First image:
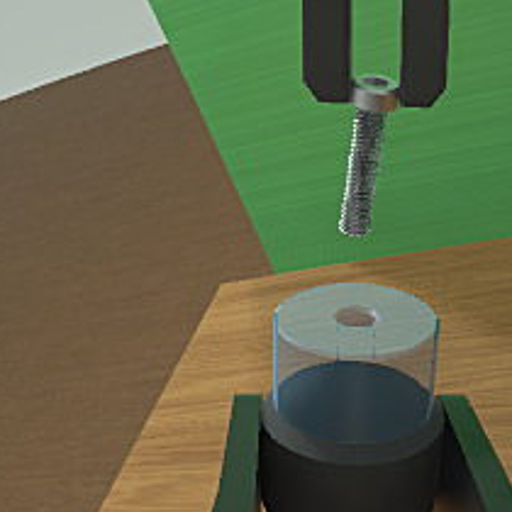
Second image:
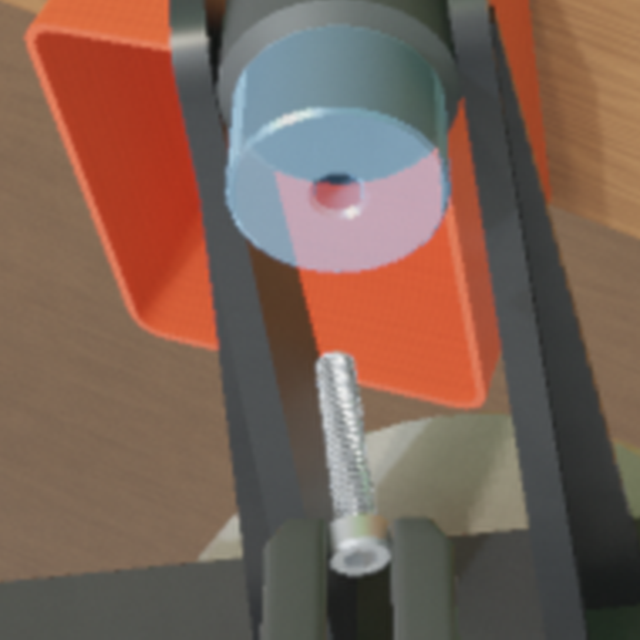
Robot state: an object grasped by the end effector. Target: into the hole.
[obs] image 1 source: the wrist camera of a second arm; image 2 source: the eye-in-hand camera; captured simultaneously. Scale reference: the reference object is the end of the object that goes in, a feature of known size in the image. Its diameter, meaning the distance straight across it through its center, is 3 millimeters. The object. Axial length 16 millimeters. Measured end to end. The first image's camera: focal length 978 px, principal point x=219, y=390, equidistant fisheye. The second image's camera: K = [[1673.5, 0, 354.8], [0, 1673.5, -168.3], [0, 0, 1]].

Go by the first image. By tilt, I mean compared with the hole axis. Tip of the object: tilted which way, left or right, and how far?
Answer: 6° to the left
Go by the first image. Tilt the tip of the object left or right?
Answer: Right
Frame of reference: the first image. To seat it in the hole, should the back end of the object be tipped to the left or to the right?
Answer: left
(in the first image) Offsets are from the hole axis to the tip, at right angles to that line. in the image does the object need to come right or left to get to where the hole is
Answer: right
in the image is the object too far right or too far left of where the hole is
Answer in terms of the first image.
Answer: too far left
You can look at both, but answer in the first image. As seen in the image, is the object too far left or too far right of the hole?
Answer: Too far left
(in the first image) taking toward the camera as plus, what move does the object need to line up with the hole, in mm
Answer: -5.5 mm
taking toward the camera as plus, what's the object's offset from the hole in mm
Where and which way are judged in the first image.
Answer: +5.5 mm
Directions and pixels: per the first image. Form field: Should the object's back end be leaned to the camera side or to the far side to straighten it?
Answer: The back end should be leaned 7° to the far side.
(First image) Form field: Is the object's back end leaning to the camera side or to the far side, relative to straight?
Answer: The back end leans 7° to the camera side.
